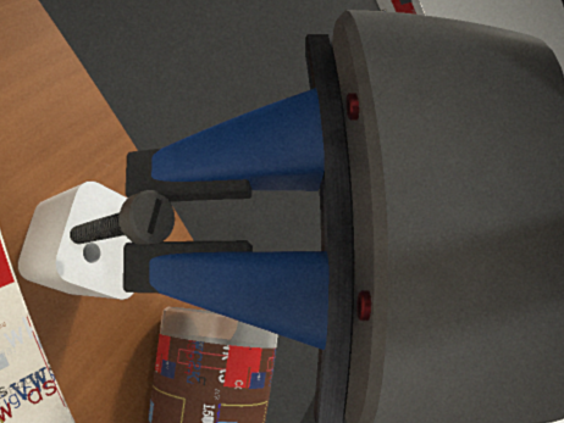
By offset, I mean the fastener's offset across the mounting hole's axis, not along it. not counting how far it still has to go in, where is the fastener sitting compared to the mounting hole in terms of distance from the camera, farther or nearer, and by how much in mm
nearer, 8 mm

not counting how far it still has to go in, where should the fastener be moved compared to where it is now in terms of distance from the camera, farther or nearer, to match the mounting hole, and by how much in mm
farther, 8 mm

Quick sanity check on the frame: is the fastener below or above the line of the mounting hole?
Above

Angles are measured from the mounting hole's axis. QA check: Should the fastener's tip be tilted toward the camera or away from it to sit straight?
The tip should be tilted 6° toward the camera.
